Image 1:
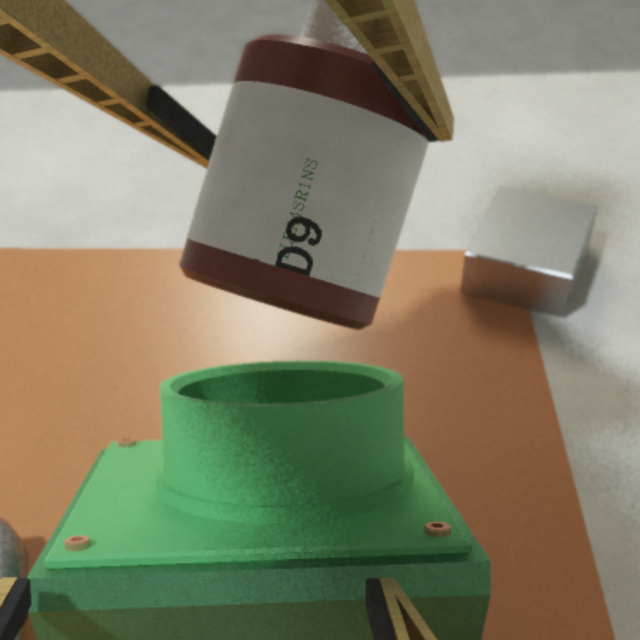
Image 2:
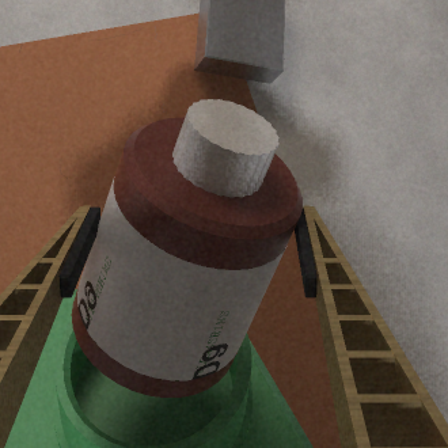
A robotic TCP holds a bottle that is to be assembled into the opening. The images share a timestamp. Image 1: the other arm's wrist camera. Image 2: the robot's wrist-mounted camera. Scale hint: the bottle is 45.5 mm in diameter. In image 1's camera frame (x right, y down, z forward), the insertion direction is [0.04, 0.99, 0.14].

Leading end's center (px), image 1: (272, 302)
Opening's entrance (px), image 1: (280, 380)
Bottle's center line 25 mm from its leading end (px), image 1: (305, 196)
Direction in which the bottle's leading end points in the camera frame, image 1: [-0.29, 0.95, 0.08]
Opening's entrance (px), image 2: (154, 355)
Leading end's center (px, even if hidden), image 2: (154, 328)
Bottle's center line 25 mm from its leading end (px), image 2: (181, 258)
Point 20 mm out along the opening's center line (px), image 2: (155, 315)
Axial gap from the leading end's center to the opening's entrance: 18.3 mm
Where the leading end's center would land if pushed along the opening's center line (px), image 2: (153, 364)
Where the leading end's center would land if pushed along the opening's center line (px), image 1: (275, 382)
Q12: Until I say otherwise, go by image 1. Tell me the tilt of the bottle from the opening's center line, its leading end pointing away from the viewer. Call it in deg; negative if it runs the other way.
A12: -4
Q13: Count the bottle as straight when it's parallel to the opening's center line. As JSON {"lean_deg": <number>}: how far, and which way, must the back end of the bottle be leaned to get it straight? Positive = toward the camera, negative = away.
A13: {"lean_deg": 4}
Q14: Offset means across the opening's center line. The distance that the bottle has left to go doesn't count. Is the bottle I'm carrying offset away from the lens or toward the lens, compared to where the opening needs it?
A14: It's offset toward the lens.
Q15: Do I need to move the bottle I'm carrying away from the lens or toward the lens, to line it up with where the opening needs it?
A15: I need to move it away from the lens.
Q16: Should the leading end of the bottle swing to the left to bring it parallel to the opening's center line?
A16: No
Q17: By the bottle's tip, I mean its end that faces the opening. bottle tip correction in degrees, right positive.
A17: 19
